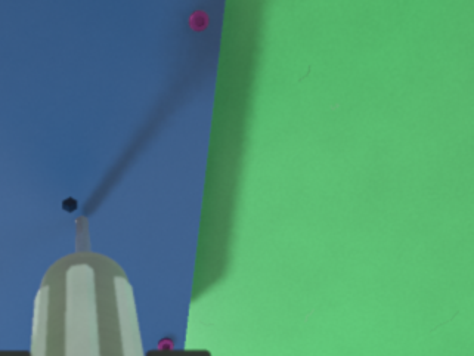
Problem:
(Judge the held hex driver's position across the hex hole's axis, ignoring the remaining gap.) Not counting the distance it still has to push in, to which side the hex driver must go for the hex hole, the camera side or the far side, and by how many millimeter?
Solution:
To the camera side, 4 mm.
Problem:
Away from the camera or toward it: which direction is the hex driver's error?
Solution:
Away from the camera.
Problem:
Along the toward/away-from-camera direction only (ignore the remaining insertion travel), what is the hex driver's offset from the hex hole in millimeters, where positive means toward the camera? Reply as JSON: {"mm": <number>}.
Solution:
{"mm": -4}
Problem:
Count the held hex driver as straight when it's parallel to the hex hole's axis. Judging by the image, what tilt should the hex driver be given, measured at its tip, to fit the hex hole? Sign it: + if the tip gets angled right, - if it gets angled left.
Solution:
-2°
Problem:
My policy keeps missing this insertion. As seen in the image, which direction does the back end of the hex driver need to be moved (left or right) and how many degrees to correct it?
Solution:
Right, 2 degrees
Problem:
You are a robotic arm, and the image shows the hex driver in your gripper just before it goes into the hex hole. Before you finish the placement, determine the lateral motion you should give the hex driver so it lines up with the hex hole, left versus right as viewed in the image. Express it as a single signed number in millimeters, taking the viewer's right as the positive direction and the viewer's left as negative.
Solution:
-2 mm
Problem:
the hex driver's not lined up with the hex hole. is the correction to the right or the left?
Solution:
to the left
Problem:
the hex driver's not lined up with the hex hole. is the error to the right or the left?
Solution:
to the right
